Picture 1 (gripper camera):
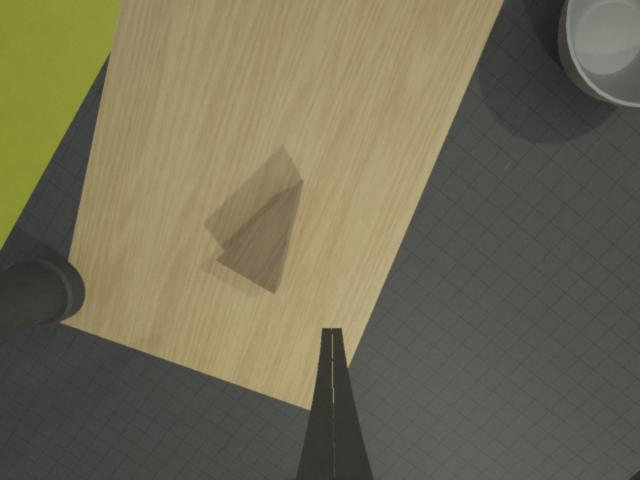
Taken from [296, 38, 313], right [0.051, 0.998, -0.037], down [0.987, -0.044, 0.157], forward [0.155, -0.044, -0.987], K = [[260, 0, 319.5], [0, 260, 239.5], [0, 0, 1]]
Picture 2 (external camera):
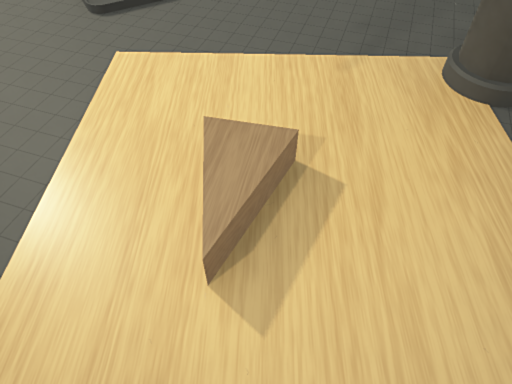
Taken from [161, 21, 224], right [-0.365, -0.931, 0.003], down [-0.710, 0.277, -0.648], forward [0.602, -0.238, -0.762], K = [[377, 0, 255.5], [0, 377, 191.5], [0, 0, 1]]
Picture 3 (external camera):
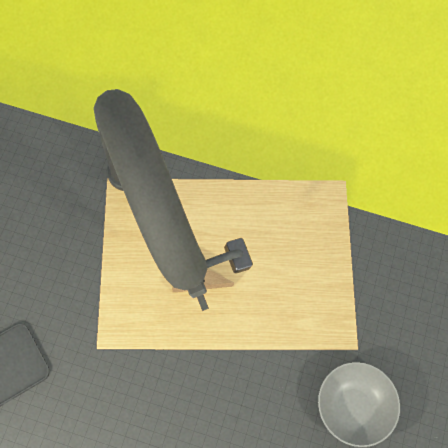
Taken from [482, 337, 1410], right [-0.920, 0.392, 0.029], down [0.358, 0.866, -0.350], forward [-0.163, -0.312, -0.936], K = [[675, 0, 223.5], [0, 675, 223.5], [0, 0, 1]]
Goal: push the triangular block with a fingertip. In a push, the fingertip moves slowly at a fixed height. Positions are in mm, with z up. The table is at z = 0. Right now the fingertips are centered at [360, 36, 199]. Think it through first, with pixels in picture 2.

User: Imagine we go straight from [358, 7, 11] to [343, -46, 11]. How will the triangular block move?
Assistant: Center of mass: [238, 175]
Path: [176, 183] to [249, 178]
The line of the push goes through the center of mass.
That leaves almost no lever to turn it.
Answer: It slides along with almost no turn.
